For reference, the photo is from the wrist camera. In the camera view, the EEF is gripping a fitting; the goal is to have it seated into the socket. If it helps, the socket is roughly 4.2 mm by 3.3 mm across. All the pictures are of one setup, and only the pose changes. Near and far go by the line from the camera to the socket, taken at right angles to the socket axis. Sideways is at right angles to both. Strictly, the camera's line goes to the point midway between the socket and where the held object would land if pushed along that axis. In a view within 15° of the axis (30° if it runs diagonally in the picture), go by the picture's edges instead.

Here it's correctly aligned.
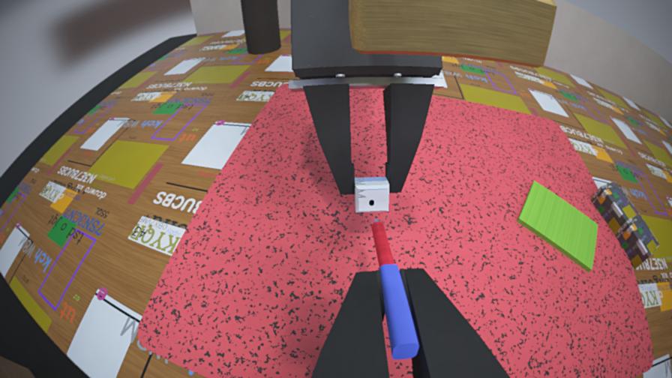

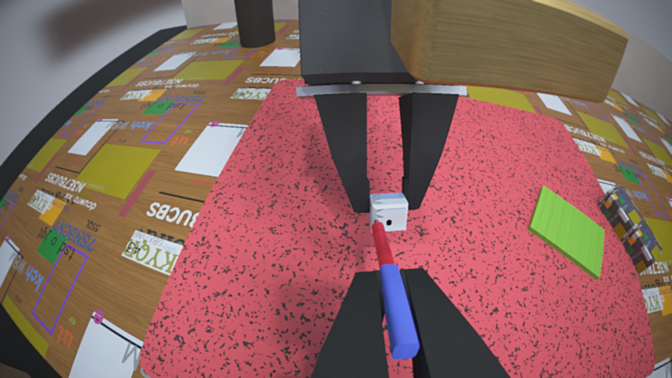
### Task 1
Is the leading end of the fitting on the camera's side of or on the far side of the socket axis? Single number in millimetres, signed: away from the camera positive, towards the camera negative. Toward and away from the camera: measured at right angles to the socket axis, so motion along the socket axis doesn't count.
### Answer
-7.4
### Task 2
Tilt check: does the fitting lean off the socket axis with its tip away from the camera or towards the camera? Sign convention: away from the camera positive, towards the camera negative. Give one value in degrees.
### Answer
+2.7

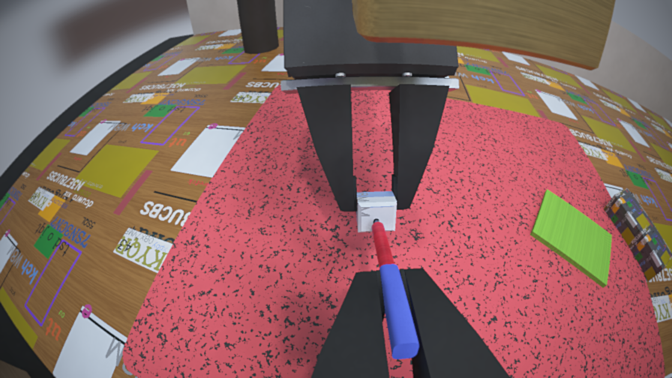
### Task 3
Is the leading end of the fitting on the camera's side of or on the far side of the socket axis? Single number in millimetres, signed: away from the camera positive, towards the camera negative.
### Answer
+0.1
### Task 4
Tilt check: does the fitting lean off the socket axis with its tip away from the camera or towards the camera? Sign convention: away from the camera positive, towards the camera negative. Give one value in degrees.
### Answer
+0.2

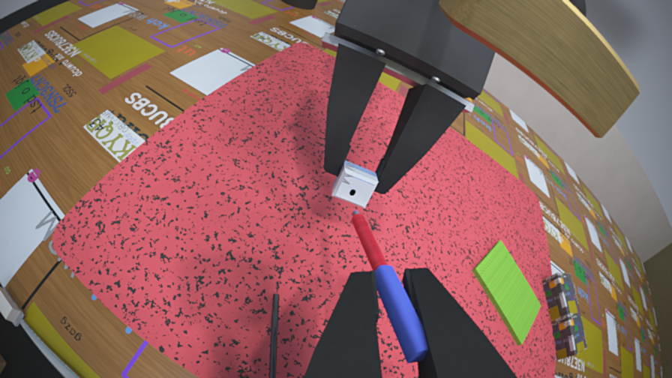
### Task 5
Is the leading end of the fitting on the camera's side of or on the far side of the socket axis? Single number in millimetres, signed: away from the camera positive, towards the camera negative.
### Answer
+4.8
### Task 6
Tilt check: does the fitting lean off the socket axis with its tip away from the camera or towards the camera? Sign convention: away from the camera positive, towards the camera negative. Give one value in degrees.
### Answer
-7.0
